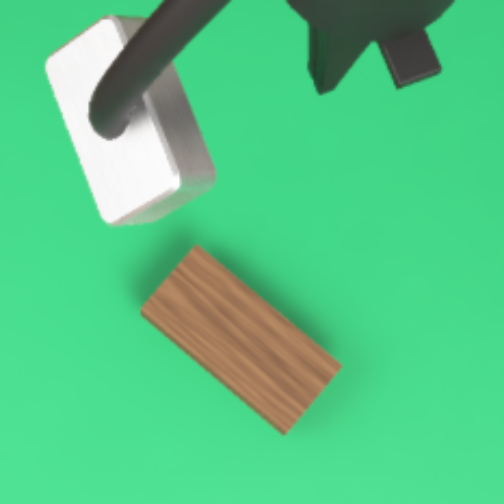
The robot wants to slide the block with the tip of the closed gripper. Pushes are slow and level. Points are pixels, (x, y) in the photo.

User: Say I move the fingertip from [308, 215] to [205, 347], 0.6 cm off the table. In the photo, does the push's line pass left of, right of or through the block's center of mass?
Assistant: Left of it

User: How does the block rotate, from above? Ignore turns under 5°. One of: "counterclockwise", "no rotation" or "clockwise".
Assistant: counterclockwise
